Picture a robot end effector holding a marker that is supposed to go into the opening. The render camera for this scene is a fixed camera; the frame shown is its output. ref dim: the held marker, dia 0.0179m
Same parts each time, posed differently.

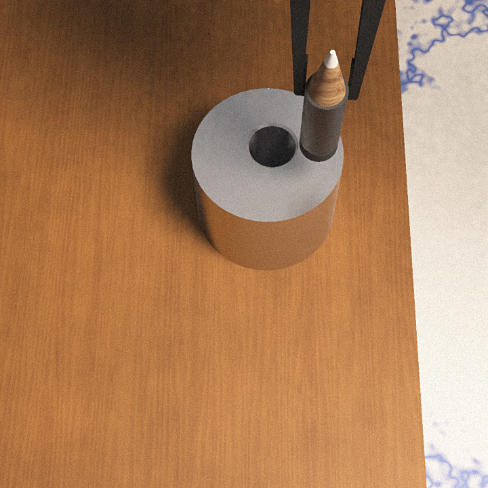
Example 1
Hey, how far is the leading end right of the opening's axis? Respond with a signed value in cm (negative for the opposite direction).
+2.23

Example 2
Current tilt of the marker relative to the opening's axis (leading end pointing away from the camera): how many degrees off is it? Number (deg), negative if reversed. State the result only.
+7

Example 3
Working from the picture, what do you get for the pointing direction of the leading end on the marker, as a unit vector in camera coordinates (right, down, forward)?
[0.02, 0.28, 0.96]

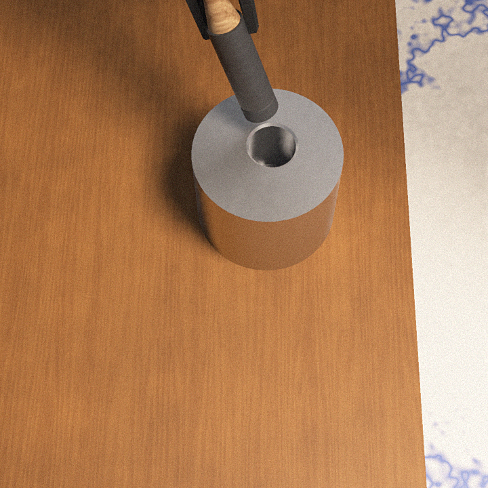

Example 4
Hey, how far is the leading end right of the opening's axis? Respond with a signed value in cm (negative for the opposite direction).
-0.58

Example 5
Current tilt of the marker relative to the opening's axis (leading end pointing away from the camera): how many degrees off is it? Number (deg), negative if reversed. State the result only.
-13

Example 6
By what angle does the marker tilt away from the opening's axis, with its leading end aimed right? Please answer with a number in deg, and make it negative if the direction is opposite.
+18

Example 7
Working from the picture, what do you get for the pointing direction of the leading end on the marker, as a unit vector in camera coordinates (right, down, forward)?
[0.30, 0.58, 0.76]

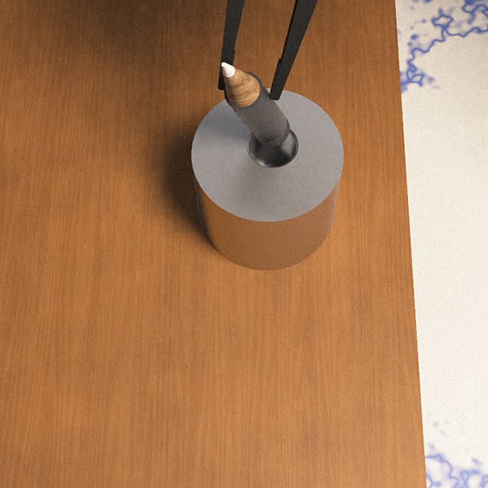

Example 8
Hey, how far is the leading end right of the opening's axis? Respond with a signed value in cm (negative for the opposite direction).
+0.01

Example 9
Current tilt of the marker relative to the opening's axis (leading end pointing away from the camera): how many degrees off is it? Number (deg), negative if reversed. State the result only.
+13

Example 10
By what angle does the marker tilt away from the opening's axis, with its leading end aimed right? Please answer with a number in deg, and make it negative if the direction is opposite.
+14

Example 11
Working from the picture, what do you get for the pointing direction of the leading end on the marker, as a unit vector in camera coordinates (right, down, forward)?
[0.26, 0.19, 0.95]

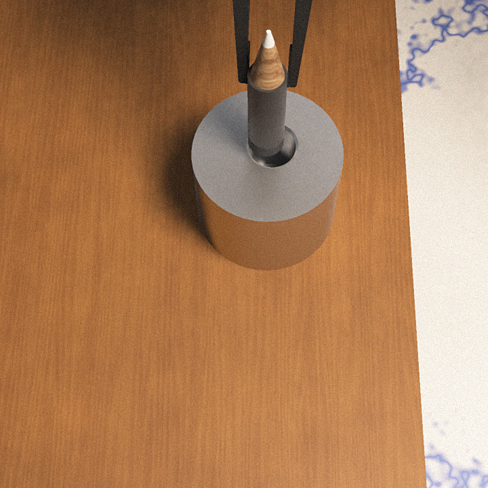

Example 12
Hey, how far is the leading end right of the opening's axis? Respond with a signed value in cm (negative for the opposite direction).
-0.33

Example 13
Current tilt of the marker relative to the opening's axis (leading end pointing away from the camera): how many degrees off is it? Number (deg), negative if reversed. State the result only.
0

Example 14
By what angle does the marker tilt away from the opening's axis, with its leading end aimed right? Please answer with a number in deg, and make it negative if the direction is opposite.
0

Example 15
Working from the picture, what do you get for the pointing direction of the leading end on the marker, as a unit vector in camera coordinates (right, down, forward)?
[0.01, 0.40, 0.92]

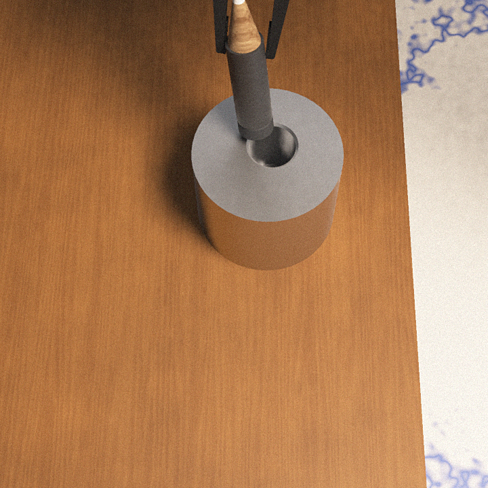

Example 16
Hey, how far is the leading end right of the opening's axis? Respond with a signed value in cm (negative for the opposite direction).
-0.83

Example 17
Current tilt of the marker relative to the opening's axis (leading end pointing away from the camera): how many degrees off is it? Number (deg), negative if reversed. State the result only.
-11

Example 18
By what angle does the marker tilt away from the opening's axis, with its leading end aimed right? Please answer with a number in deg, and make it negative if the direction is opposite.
+6

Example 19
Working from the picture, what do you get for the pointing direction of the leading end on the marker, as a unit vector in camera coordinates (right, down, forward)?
[0.10, 0.58, 0.81]

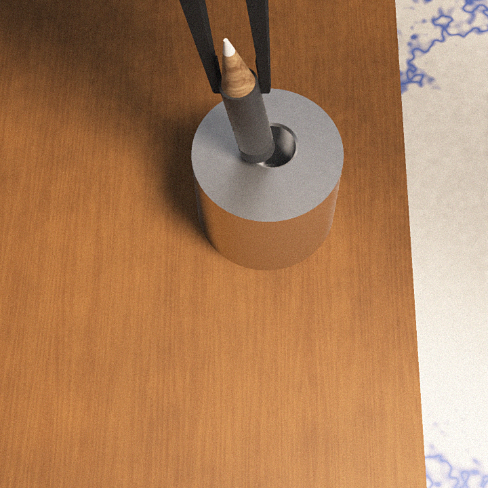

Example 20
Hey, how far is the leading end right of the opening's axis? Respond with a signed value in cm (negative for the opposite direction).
-0.74

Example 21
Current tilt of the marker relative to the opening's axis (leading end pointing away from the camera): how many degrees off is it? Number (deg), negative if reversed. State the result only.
0

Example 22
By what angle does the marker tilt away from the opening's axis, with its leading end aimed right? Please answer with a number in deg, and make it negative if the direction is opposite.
+9

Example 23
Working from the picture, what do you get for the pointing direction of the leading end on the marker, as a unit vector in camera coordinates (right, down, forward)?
[0.16, 0.41, 0.90]

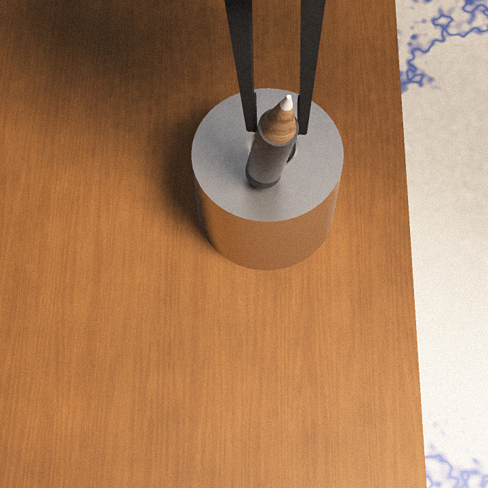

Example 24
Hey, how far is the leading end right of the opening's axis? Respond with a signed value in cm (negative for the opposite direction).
-0.43

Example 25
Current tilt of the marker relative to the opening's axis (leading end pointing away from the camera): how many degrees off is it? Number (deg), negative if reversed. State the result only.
+8

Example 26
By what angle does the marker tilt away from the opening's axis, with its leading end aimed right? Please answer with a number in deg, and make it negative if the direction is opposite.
-6

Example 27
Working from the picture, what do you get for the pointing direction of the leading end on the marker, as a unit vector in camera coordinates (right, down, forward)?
[-0.10, 0.26, 0.96]

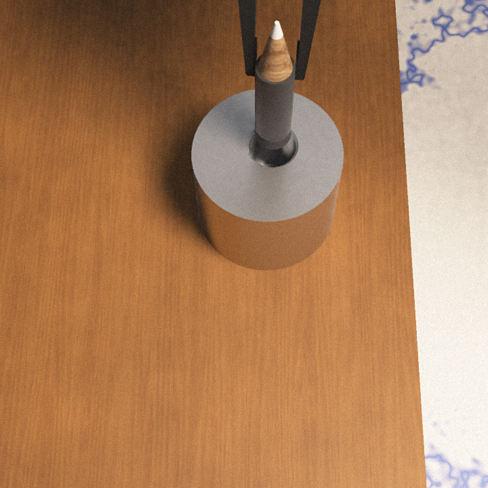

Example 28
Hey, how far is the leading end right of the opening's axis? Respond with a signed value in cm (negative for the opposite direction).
0.00

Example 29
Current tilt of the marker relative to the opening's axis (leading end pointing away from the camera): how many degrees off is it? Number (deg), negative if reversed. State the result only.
0

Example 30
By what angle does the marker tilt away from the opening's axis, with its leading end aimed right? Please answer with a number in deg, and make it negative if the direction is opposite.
0

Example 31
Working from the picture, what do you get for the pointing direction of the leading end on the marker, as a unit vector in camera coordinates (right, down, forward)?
[0.01, 0.40, 0.92]
